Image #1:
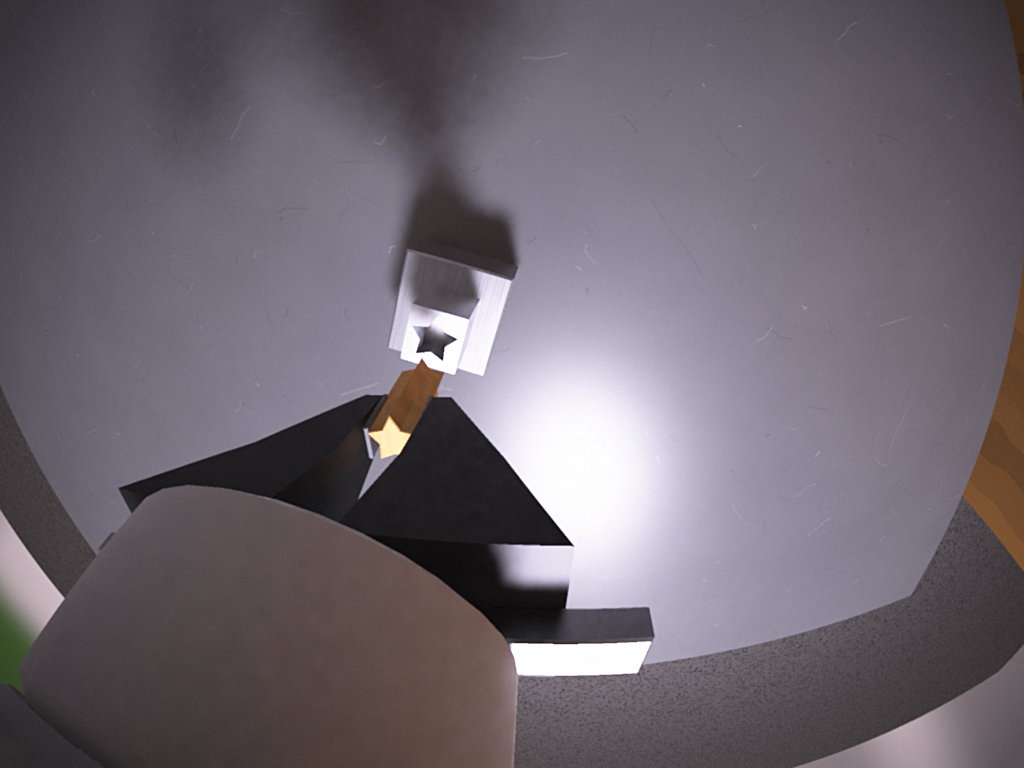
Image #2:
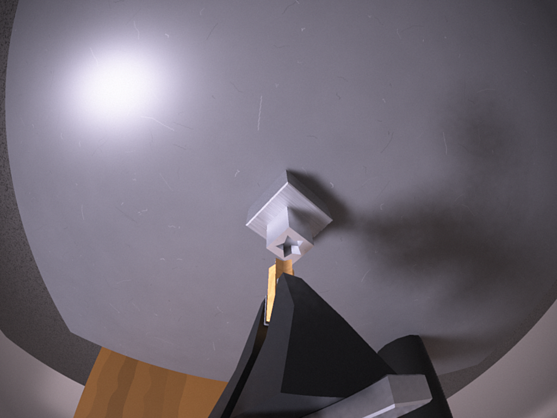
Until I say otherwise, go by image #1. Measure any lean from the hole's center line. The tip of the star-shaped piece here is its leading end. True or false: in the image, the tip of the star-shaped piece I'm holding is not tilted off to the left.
False
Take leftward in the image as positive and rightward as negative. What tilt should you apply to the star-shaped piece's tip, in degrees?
-2°
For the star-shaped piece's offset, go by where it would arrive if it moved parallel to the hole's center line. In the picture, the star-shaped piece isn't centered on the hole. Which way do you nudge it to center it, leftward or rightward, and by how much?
Leftward, 1.1 mm
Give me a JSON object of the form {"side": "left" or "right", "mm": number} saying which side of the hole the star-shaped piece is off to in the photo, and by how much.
{"side": "right", "mm": 1.1}
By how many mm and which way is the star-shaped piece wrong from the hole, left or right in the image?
1.1 mm right
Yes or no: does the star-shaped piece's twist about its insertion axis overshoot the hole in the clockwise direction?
No
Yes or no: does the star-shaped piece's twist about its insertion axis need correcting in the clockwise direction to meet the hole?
Yes
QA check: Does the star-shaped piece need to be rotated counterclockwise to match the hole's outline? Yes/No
No
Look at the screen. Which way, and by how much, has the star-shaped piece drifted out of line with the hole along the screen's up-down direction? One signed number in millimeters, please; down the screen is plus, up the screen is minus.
+5.2 mm
